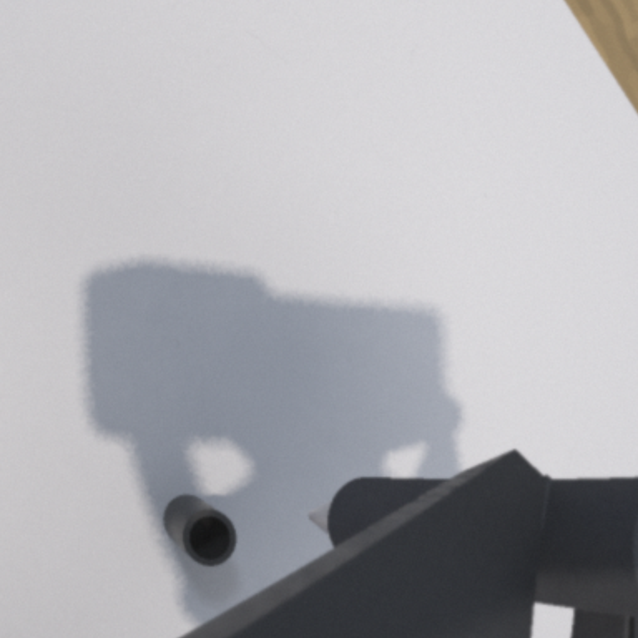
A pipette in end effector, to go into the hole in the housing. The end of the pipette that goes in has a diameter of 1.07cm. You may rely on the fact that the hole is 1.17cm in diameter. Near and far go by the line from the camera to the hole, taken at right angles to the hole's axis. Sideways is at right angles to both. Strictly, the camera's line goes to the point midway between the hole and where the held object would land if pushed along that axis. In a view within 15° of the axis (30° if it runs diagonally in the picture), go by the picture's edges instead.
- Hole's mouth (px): (209, 537)
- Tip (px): (314, 515)
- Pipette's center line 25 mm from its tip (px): (391, 526)
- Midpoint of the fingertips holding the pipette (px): (565, 524)
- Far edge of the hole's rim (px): (227, 548)
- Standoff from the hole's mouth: 87 mm
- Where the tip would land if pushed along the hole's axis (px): (187, 455)
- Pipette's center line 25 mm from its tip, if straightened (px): (386, 545)

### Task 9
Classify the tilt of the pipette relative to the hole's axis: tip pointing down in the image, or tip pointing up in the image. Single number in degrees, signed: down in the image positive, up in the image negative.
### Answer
+6

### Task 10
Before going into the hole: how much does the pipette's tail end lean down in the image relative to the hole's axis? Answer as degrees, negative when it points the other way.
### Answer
-6

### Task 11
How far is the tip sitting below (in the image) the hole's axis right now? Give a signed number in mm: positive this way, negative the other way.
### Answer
-15

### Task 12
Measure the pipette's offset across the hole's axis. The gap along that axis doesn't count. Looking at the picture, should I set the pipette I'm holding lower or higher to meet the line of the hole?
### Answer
lower

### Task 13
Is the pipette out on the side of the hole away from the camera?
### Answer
No

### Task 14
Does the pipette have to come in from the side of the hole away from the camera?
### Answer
No
